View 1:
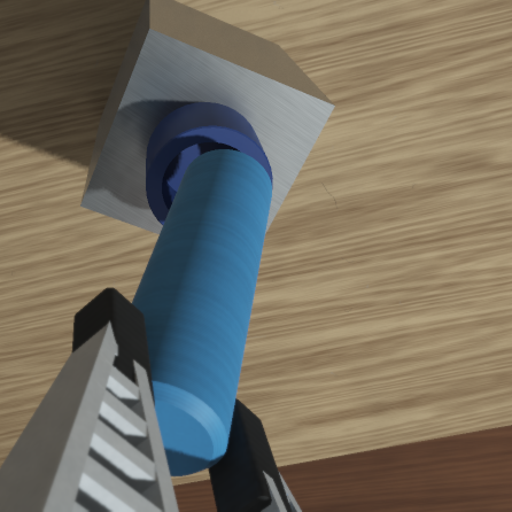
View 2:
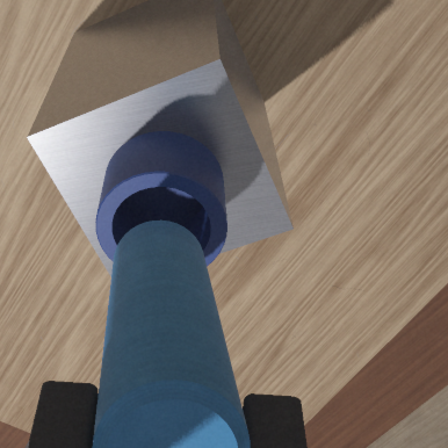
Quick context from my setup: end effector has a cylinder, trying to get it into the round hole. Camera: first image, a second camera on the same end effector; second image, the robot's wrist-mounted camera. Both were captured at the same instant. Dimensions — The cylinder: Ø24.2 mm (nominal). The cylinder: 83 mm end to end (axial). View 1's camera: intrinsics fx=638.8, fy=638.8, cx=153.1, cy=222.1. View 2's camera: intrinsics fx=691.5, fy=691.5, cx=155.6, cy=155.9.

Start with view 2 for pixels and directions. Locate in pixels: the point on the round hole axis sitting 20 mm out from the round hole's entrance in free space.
[158, 275]
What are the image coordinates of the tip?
[158, 261]
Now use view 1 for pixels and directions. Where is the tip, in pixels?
[227, 185]
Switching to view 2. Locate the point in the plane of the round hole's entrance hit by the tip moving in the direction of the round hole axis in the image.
[159, 245]
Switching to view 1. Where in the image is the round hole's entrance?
[209, 187]
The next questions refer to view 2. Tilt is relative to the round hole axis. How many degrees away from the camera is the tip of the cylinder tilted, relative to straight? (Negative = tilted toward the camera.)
16.6°
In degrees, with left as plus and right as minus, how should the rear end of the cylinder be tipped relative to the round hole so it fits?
+2.7°
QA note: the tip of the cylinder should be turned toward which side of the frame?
Right
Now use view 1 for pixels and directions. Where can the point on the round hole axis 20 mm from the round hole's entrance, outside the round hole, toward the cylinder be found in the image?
[215, 218]
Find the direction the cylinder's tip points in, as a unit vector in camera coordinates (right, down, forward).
[0.24, -0.56, 0.79]
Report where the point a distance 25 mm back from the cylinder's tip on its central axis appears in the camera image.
[212, 239]
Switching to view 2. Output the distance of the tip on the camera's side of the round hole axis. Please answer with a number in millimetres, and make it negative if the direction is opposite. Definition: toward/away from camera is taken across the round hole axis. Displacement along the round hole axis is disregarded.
-5.5
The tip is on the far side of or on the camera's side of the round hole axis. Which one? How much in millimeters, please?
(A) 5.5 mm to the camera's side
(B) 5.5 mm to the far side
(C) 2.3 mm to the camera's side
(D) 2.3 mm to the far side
B
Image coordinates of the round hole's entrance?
[161, 229]
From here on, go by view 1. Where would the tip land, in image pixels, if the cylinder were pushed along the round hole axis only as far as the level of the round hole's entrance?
[225, 175]
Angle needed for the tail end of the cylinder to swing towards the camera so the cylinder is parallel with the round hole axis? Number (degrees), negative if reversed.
4.8
